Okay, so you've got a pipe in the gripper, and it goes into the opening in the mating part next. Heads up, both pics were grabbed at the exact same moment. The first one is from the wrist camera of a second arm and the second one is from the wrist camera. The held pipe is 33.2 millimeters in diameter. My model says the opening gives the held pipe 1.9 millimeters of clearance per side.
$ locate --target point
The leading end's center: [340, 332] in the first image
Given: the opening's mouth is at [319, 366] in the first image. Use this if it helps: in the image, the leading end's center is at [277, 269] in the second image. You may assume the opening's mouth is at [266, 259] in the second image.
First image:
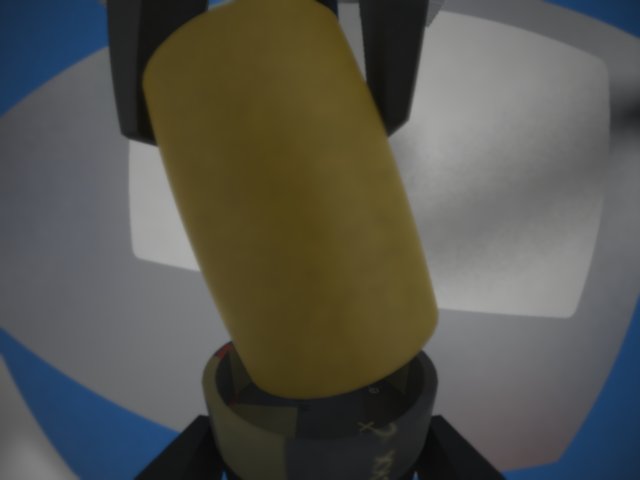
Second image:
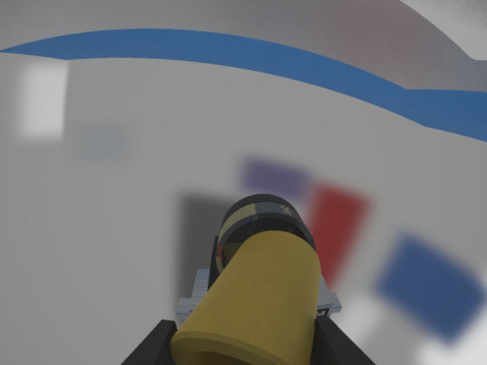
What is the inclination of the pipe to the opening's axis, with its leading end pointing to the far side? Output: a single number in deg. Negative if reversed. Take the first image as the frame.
1
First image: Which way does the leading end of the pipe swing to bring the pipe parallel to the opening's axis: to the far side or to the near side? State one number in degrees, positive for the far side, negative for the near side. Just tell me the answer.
-1
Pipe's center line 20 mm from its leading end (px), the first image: [298, 219]
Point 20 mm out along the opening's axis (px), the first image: [319, 256]
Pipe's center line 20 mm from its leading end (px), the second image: [264, 303]
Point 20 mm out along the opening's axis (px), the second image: [272, 290]
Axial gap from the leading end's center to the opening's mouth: 7 mm
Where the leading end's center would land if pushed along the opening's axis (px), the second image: [274, 259]
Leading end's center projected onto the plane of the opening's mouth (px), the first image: [339, 366]
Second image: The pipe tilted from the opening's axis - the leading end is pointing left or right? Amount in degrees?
Right, 19°
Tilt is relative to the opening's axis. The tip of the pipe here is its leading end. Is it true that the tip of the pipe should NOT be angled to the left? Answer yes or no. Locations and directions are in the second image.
no
